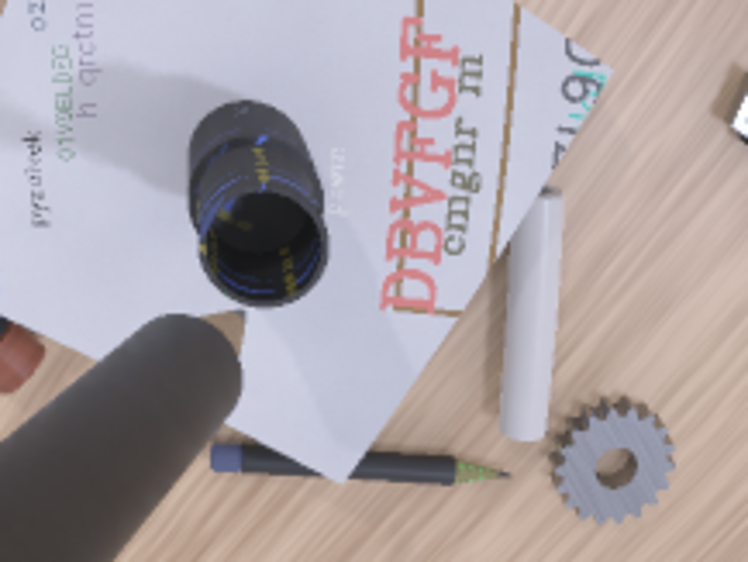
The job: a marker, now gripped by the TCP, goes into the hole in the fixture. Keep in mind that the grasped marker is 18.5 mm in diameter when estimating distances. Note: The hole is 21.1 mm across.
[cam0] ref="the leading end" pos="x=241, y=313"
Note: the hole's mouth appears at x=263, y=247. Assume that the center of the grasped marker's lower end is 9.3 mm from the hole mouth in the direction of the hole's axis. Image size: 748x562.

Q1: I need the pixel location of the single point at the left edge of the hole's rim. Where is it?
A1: x=206, y=253
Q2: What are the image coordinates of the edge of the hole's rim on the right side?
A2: x=321, y=242
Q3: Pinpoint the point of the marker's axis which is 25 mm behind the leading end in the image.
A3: x=201, y=355
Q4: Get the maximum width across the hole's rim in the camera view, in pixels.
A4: 116
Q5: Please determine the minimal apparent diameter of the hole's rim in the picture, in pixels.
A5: 109
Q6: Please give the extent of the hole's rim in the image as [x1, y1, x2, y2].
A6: [205, 191, 321, 301]
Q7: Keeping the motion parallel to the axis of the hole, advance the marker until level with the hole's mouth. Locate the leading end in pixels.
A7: x=240, y=294
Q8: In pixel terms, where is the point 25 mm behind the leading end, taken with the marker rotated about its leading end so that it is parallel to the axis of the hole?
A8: x=246, y=375
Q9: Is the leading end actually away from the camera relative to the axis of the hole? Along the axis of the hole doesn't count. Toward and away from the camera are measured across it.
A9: Yes
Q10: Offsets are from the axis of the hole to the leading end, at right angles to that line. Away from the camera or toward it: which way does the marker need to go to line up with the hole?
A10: toward
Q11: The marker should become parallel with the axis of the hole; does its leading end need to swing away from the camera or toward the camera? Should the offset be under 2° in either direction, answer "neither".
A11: Toward
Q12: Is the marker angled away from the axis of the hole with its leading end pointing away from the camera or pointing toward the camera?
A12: Away
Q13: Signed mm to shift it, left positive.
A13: -5.4 mm
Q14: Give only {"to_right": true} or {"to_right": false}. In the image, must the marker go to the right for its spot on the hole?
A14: {"to_right": true}
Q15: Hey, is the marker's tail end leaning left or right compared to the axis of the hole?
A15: Left
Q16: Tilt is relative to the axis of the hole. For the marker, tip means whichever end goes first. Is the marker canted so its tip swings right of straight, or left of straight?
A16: Right
